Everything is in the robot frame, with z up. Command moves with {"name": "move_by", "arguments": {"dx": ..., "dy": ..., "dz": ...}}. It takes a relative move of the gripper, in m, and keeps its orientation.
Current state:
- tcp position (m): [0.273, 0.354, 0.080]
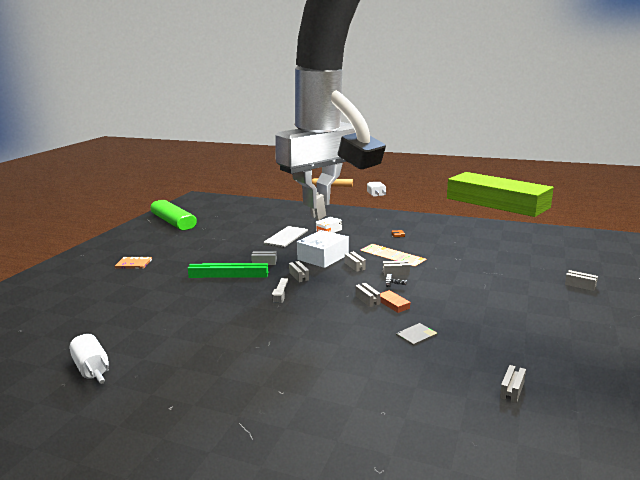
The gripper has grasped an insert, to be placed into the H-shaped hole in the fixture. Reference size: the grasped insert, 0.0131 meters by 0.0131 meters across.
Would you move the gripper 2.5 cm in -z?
{"name": "move_by", "arguments": {"dx": 0.000, "dy": 0.000, "dz": -0.025}}
